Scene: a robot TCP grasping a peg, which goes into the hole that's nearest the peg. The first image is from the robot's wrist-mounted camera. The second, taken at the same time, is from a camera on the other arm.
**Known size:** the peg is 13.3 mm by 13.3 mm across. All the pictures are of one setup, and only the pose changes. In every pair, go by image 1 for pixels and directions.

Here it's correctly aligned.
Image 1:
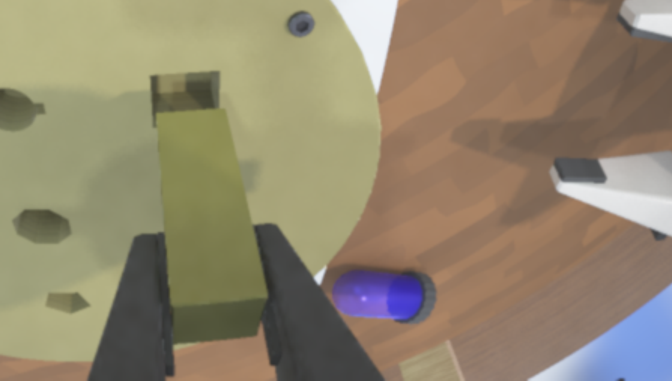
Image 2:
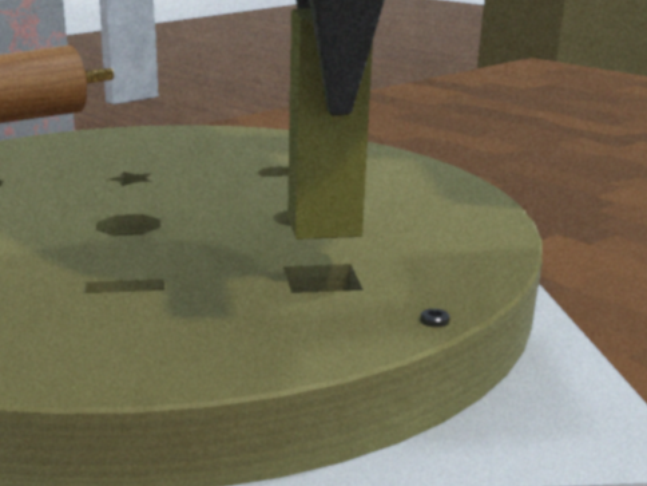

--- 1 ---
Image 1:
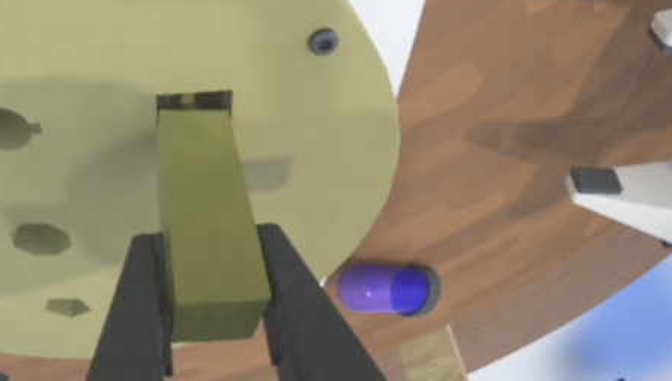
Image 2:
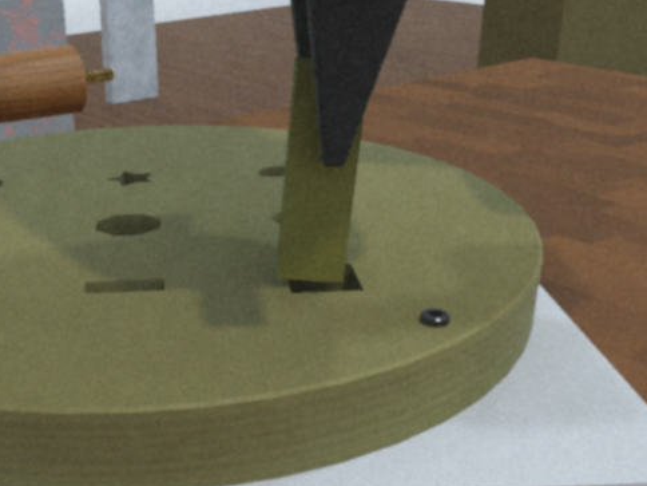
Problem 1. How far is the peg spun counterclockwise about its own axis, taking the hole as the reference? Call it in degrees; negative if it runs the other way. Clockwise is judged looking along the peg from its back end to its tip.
-6

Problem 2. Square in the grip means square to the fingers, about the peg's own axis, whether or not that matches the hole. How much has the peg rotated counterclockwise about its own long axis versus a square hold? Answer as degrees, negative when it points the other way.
-6

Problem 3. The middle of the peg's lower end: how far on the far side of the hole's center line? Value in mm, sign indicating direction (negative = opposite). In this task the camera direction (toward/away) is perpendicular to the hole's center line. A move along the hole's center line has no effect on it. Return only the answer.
+2.6

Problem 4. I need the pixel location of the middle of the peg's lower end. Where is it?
[190, 135]

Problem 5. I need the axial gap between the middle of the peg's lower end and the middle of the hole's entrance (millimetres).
1.5

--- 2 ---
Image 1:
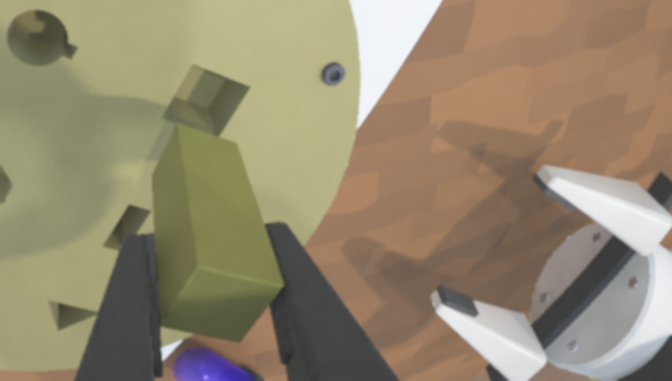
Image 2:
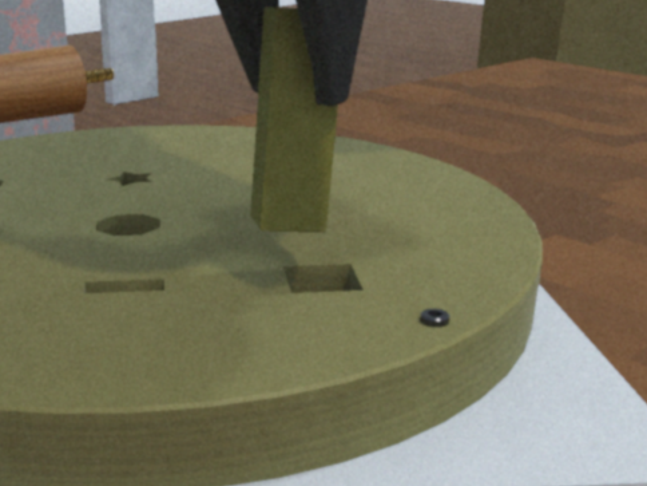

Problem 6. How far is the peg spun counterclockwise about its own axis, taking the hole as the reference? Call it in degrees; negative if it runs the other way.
+4

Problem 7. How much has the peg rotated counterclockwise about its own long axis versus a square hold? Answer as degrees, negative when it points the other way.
-25

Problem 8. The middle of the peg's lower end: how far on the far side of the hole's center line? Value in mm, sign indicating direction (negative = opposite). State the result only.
+4.6

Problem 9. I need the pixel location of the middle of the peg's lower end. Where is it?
[193, 159]

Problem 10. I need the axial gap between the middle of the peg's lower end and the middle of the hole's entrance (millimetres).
11.5

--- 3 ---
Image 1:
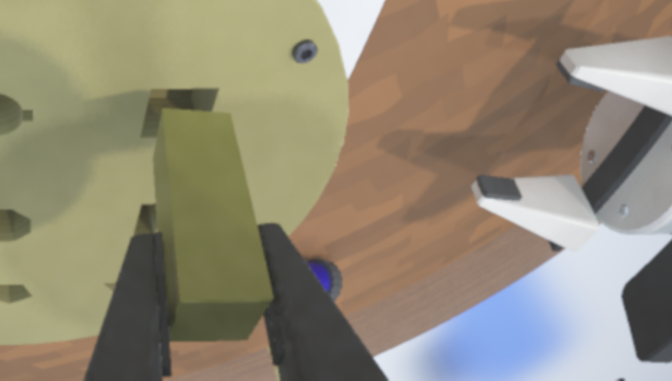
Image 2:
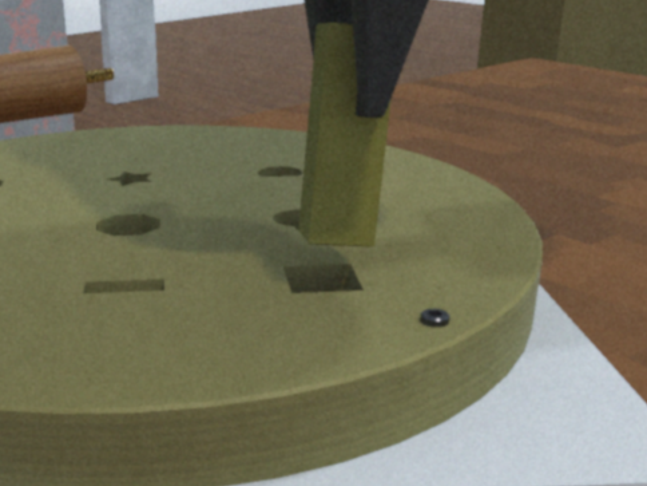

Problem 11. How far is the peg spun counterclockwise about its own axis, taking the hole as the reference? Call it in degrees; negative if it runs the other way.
+1

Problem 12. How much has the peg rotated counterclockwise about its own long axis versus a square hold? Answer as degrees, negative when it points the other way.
-11

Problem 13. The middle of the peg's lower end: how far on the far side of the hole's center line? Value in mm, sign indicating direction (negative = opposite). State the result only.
-2.3

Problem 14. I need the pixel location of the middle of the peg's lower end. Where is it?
[190, 135]

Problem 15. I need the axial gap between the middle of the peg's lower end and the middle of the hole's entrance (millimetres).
8.4
